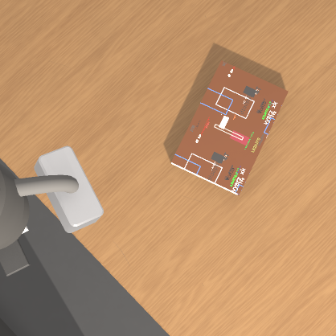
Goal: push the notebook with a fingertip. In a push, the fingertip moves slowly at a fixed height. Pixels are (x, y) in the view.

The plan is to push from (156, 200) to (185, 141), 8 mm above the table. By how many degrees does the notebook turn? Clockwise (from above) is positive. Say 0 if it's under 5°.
14
